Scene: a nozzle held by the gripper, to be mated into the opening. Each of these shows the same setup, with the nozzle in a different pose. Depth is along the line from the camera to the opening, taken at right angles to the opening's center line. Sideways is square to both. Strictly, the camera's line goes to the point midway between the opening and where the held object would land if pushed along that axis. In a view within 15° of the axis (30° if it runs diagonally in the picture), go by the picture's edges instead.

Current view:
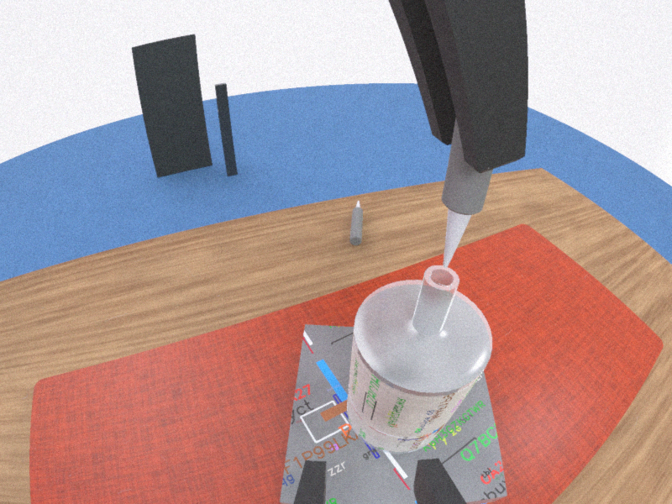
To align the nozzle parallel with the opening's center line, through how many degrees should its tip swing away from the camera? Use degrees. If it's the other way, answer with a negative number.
0

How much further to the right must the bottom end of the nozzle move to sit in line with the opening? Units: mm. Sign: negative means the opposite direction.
0.0

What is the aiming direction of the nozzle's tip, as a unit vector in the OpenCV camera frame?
[-0.01, 0.78, 0.63]

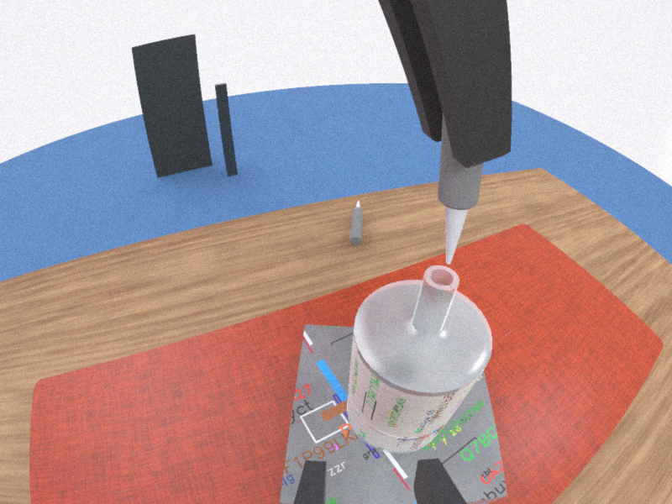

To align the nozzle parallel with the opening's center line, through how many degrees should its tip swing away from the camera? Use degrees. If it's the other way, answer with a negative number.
0

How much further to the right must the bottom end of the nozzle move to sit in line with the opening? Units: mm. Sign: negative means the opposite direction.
-0.7

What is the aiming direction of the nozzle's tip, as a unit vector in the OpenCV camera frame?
[0.07, 0.80, 0.59]

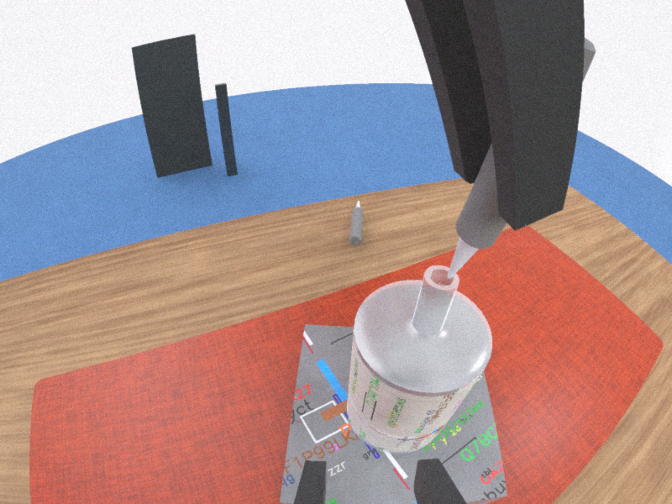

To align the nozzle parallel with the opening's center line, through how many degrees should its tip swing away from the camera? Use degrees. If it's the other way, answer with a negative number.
-13

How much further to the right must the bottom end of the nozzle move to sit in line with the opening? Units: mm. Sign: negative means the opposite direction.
-2.4

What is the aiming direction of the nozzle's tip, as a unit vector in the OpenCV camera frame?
[-0.05, 0.58, 0.81]

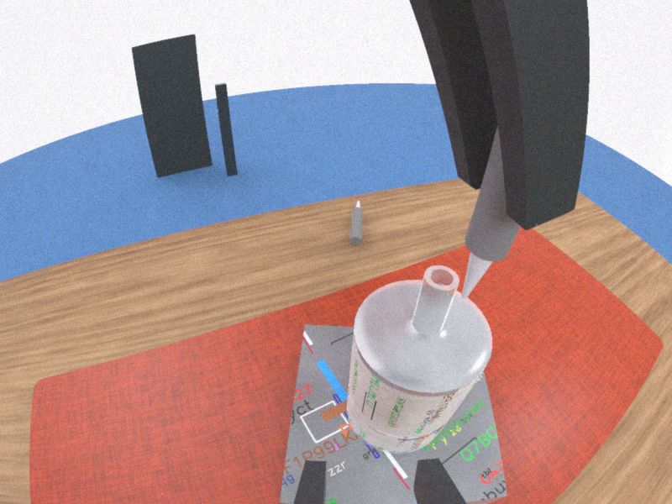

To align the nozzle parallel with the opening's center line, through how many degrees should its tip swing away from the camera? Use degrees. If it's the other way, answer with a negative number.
-8

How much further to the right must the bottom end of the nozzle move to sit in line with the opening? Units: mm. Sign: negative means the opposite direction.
-9.3

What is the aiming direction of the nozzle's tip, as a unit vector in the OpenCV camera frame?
[0.03, 0.68, 0.73]

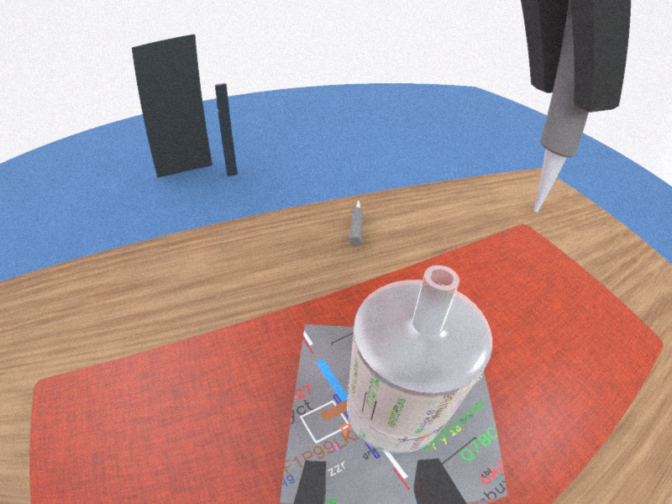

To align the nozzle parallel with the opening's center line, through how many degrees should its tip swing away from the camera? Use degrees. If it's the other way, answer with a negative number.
-2

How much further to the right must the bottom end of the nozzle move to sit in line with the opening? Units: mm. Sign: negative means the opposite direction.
-24.2

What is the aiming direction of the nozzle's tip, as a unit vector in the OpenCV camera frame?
[-0.01, 0.76, 0.65]

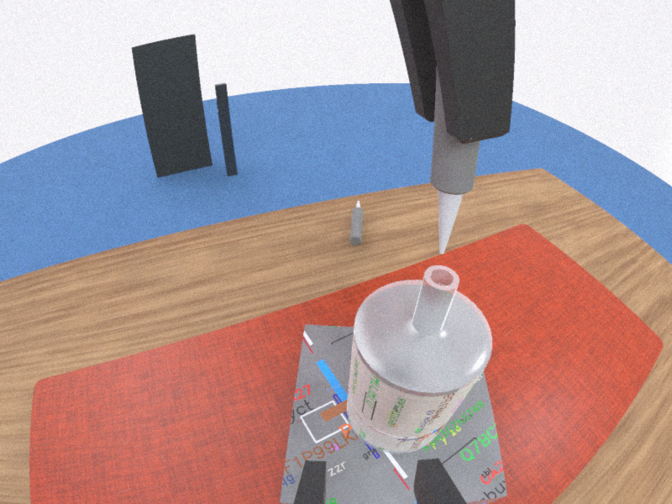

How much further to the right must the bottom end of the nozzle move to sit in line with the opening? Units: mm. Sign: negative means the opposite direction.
2.5

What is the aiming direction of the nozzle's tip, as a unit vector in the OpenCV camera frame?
[0.06, 0.79, 0.61]
